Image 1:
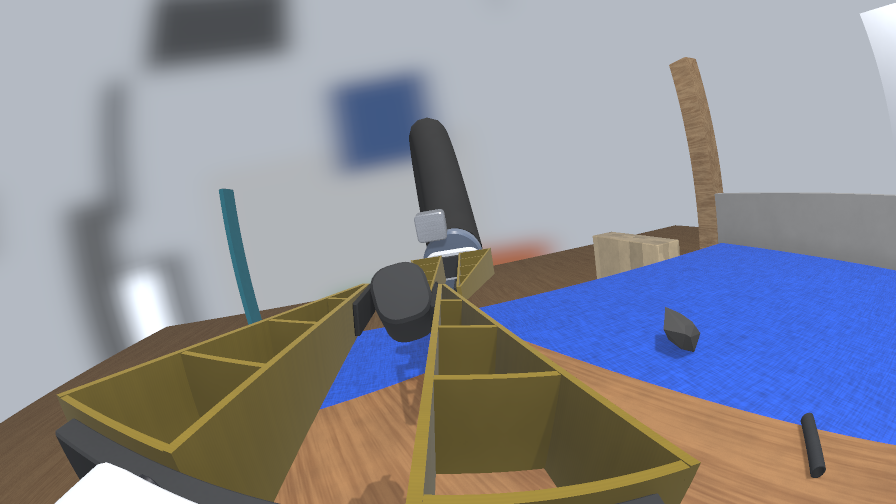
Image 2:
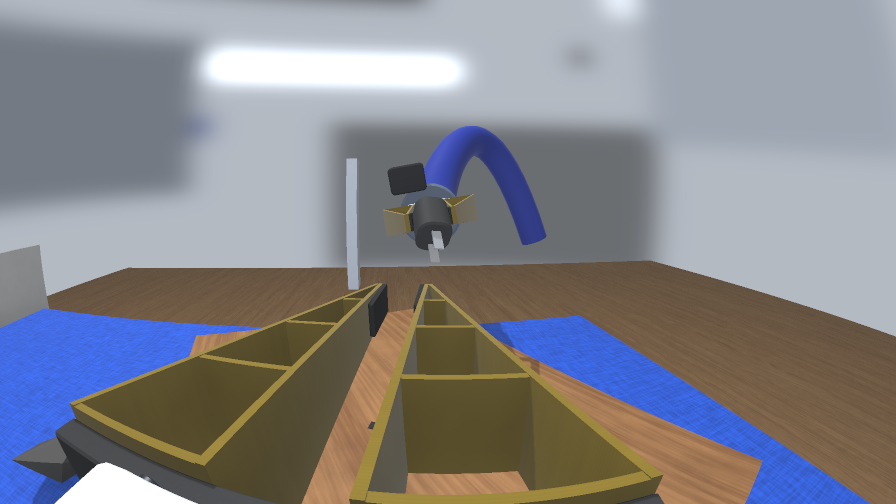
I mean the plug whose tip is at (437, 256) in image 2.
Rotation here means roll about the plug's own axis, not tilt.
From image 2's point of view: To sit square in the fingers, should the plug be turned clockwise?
no
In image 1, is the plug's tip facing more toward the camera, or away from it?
away
